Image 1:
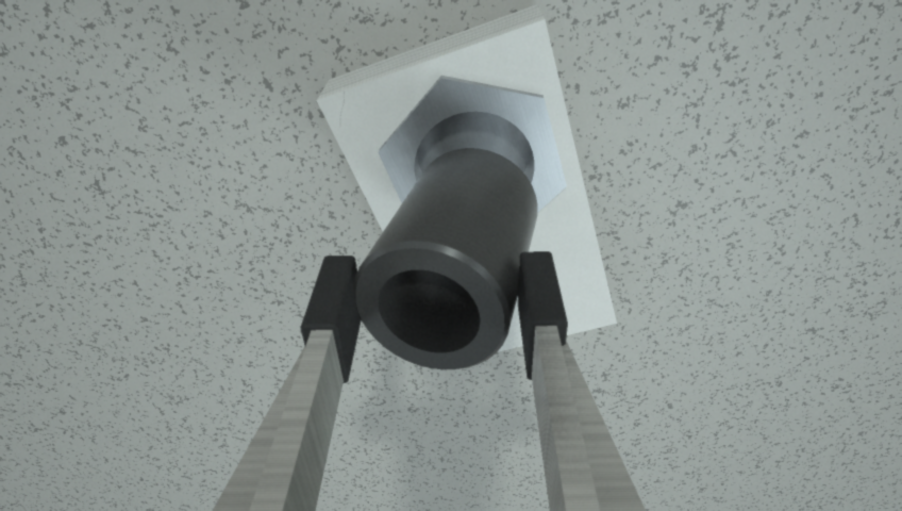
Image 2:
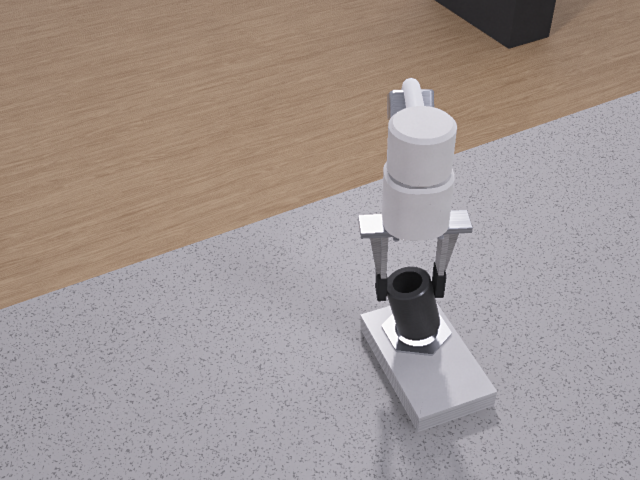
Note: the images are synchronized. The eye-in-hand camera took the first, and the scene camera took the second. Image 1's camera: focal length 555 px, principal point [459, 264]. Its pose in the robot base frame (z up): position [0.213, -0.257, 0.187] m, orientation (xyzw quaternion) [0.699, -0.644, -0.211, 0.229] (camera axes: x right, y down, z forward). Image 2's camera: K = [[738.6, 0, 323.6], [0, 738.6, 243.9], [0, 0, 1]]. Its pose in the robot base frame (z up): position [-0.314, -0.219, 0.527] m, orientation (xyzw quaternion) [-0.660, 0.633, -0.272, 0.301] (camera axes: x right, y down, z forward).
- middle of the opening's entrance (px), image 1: [474, 169]
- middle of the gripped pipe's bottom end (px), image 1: [475, 206]
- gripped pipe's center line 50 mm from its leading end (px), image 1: [432, 305]
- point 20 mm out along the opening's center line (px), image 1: [475, 200]
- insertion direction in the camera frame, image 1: [0.00, -0.59, 0.81]
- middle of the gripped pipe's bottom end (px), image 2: [418, 323]
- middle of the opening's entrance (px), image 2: [416, 328]
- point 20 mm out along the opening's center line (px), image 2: [417, 313]
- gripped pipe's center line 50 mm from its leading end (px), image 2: [408, 284]
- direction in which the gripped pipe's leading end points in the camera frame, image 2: [0.26, 0.73, 0.64]
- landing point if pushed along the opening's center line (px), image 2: [417, 333]
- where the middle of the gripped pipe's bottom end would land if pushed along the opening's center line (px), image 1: [474, 186]

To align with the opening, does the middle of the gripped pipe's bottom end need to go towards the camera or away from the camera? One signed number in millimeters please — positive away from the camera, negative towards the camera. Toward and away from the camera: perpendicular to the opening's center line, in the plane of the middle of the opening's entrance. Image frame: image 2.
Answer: +5.9

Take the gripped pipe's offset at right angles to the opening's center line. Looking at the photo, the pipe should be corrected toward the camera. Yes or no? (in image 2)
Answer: No
